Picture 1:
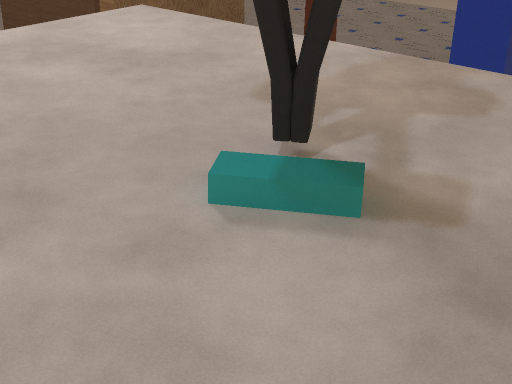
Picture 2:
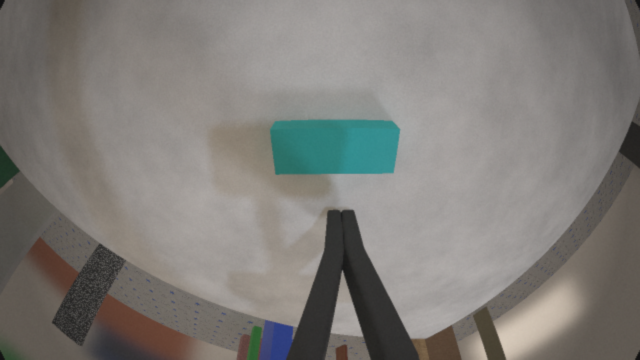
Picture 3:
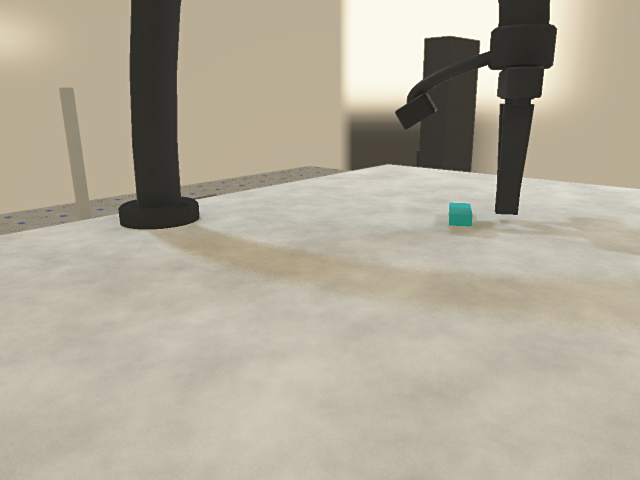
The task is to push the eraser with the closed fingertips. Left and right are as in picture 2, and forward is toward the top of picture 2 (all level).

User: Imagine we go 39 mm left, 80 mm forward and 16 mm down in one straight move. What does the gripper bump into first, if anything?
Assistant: The eraser
